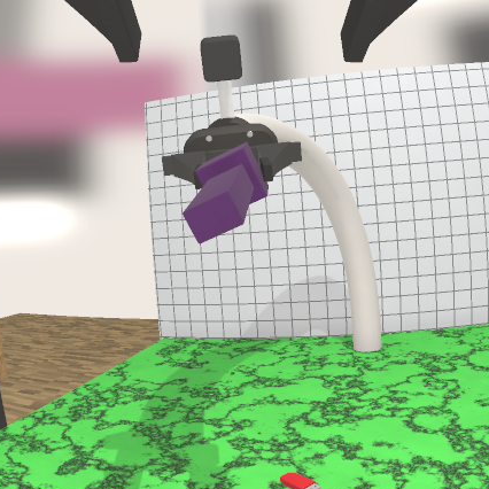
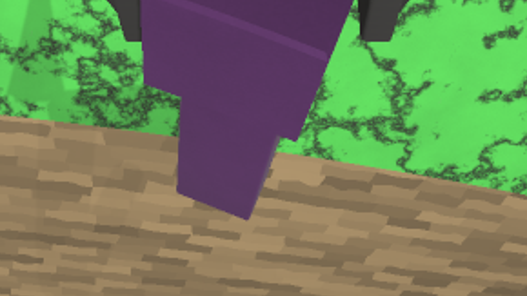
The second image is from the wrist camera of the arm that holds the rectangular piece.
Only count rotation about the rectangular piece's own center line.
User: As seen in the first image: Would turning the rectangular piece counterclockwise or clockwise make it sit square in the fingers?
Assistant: clockwise
